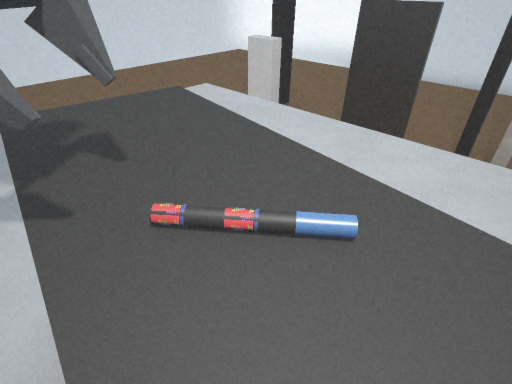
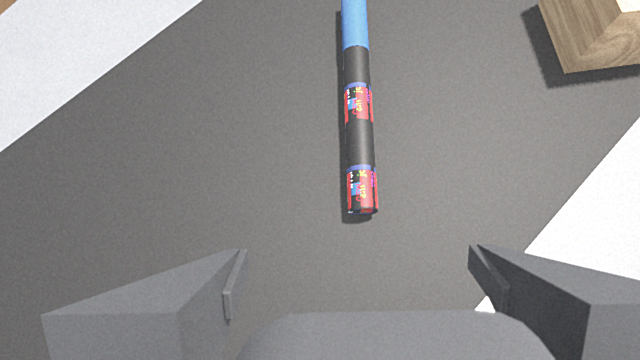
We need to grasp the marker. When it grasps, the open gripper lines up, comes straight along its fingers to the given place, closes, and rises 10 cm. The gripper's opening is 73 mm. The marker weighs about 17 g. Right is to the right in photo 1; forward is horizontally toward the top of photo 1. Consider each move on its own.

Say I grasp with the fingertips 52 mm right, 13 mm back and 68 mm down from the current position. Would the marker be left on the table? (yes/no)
yes

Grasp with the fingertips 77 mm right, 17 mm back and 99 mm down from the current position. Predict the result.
A finger hits the table on the way in.

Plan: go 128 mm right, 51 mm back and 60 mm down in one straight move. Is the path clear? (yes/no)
yes

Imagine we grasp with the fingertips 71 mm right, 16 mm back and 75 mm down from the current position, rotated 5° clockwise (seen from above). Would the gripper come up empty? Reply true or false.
false

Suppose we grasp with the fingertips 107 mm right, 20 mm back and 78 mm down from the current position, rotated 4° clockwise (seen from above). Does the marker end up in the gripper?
Yes.

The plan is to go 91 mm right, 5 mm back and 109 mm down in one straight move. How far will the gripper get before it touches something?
About 109 mm

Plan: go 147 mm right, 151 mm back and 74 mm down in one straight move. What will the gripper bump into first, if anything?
The cube

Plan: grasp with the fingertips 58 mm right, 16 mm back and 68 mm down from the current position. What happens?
It slips out as the fingers close.

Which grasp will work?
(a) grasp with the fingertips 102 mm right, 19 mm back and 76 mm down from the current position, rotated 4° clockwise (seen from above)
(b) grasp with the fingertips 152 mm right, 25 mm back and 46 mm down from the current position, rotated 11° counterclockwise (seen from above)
(a)

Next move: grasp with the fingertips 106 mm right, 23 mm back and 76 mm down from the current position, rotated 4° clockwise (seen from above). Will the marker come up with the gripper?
Yes.
